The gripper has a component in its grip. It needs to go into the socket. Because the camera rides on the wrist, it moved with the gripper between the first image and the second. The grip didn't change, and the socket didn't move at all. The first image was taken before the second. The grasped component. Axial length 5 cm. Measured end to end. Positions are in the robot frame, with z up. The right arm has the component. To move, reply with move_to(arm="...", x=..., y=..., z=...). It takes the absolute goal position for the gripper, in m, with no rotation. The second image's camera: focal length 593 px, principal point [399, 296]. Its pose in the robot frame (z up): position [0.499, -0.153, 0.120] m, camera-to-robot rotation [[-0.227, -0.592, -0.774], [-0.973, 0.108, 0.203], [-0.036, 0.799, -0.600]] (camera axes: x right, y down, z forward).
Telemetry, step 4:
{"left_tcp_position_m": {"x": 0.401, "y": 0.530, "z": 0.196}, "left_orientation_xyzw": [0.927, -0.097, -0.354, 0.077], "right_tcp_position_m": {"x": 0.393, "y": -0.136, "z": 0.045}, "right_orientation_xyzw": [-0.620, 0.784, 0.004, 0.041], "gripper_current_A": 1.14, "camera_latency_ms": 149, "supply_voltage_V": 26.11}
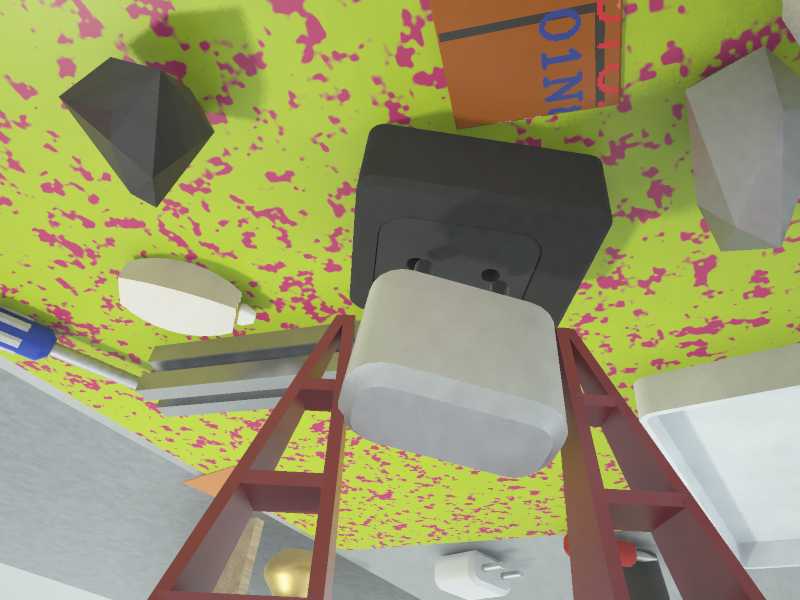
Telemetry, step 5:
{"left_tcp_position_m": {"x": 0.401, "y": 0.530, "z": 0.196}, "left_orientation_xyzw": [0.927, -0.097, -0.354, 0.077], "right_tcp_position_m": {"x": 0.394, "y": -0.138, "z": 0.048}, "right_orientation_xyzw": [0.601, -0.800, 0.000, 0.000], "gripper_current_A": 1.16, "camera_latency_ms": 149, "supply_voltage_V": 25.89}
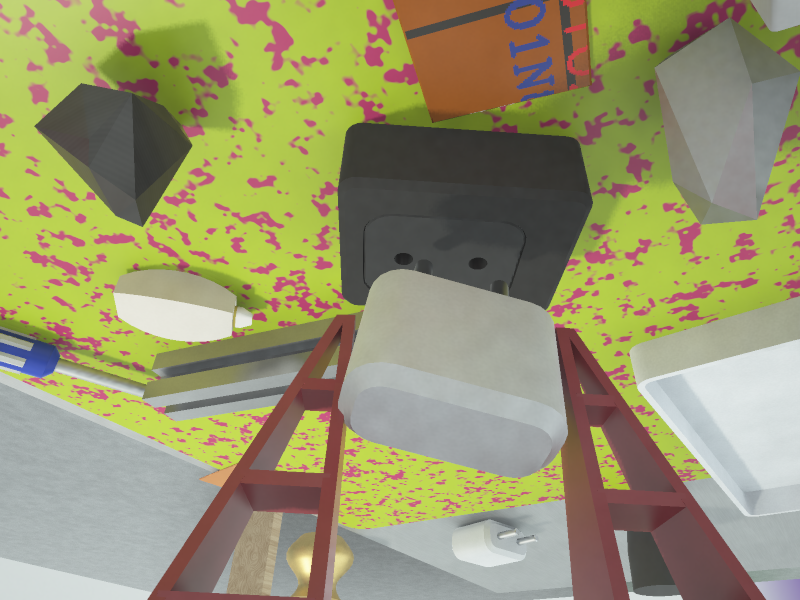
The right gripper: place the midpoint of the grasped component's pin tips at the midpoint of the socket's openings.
move_to(arm="right", x=0.393, y=-0.133, z=0.041)
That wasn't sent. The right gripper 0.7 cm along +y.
move_to(arm="right", x=0.394, y=-0.131, z=0.048)
